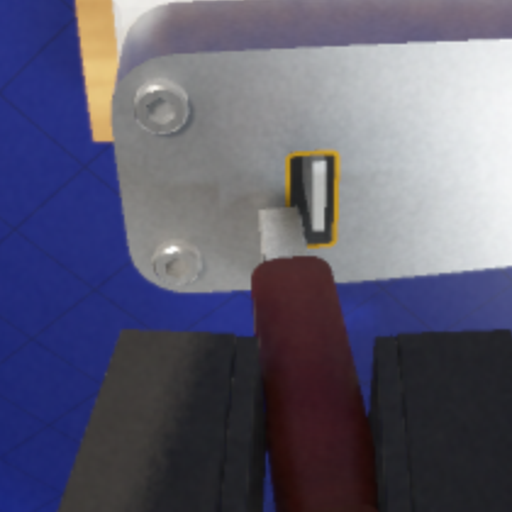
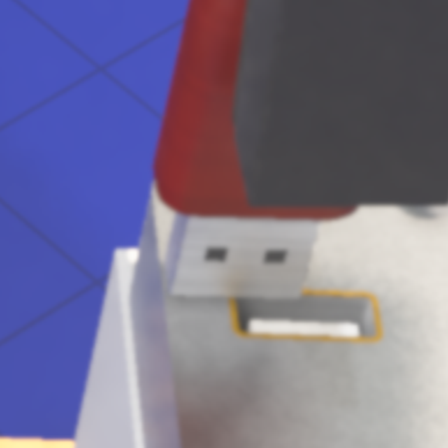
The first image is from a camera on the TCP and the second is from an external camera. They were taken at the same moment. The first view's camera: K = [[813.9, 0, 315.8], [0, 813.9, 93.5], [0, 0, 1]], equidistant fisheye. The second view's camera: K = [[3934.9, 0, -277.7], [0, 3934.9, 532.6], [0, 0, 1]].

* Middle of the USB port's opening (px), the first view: (312, 201)
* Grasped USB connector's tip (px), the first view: (280, 248)
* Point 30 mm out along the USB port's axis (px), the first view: (357, 405)
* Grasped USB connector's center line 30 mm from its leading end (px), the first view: (316, 454)
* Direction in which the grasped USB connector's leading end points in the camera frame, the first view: [-0.14, -0.47, 0.87]
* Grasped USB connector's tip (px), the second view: (232, 279)
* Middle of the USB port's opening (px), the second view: (305, 314)
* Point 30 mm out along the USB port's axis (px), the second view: (371, 71)
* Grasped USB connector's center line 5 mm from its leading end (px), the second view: (241, 241)
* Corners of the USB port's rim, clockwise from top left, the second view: (233, 291), (371, 296), (377, 338), (238, 332)
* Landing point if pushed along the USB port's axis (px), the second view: (231, 281)
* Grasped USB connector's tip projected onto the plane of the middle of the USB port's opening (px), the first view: (280, 247)
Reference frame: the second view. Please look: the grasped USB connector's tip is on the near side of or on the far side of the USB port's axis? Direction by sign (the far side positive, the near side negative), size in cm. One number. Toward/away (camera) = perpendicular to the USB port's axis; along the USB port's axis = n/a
0.18
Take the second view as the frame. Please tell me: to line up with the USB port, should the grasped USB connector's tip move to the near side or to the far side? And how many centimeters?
Near side, 0.18 cm
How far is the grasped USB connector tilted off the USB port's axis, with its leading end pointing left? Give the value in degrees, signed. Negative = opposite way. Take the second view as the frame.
0
